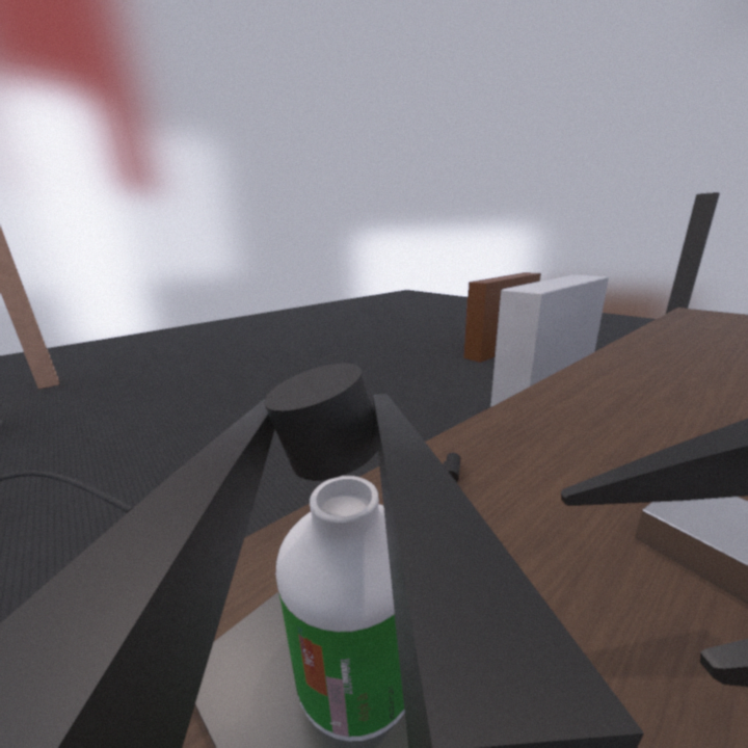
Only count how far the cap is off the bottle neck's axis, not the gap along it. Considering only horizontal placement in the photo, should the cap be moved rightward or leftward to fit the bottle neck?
It should be moved rightward.
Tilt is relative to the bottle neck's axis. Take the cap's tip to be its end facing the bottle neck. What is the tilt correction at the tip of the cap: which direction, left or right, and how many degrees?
Left, 13°
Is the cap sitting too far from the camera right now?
No
